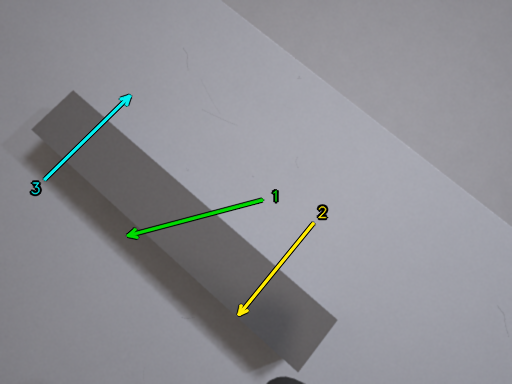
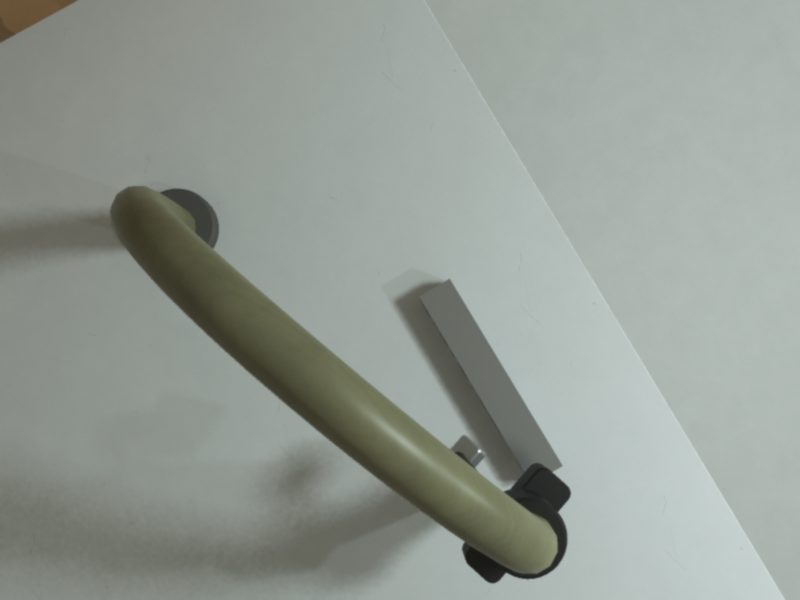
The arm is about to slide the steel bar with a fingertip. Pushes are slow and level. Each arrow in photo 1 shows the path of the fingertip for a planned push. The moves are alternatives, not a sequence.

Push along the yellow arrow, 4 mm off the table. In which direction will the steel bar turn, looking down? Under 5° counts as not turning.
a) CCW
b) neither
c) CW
c

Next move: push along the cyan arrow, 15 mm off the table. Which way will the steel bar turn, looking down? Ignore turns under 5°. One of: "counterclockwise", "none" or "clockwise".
clockwise
